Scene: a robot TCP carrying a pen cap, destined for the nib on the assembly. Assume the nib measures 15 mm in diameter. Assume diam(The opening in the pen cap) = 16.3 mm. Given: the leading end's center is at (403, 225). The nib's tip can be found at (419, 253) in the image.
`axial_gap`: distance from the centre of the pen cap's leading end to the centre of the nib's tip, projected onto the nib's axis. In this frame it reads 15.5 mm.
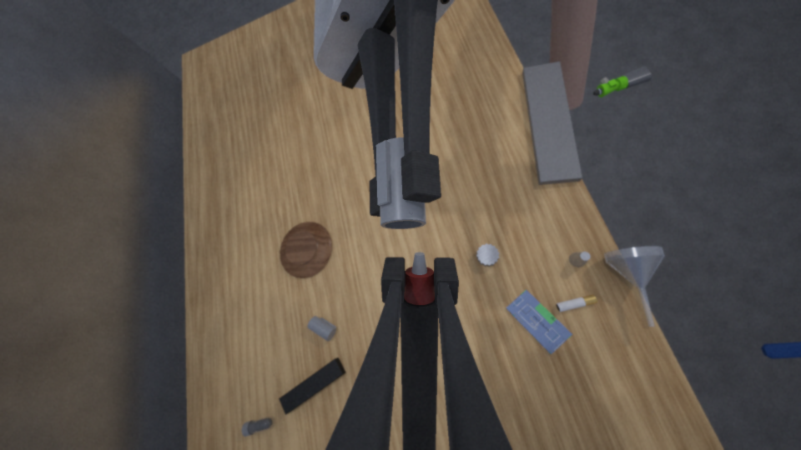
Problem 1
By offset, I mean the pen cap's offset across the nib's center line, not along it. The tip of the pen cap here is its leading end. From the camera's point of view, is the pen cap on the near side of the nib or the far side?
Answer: The near side.
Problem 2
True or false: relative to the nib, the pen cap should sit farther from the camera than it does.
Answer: True
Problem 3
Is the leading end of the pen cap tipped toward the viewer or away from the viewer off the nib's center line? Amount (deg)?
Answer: 27° toward
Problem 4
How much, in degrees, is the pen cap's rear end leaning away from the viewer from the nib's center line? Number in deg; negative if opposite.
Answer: 27
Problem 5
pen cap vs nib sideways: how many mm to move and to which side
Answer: 7 mm, right
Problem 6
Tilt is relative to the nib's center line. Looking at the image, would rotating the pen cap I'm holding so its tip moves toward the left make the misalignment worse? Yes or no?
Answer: No
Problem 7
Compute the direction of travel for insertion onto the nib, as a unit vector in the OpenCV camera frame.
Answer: [0.02, 0.96, 0.26]
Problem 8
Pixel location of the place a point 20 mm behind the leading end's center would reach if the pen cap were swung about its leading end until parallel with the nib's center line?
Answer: (402, 179)
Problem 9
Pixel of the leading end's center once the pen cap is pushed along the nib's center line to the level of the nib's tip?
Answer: (403, 257)
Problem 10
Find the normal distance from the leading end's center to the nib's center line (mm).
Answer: 9
